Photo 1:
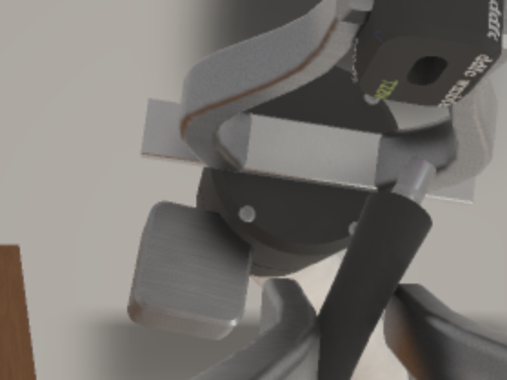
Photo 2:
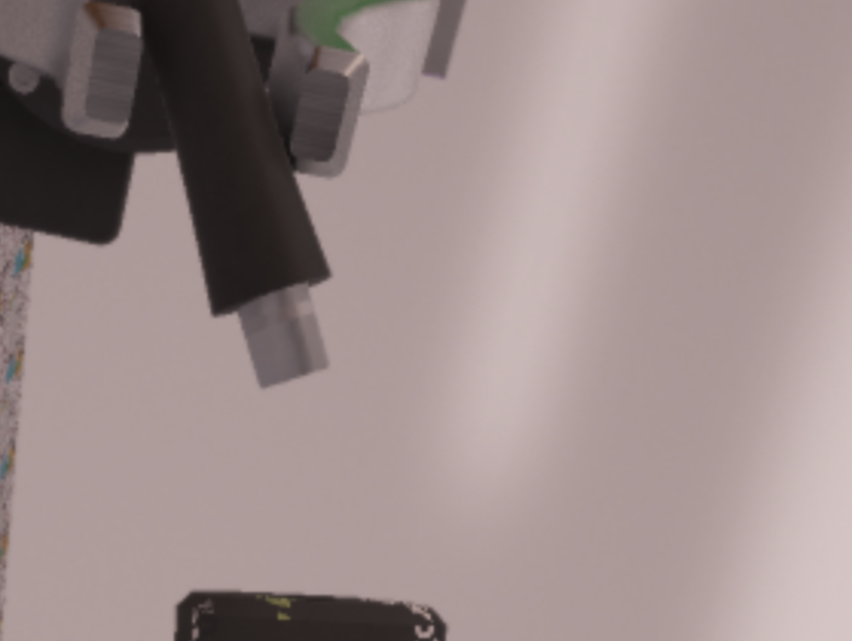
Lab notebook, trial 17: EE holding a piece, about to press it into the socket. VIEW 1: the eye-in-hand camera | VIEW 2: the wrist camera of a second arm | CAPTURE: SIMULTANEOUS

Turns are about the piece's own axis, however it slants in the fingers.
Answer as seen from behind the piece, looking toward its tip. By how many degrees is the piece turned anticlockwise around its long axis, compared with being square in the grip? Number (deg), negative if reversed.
+8
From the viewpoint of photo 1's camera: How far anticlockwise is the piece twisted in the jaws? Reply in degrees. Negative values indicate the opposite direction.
+8
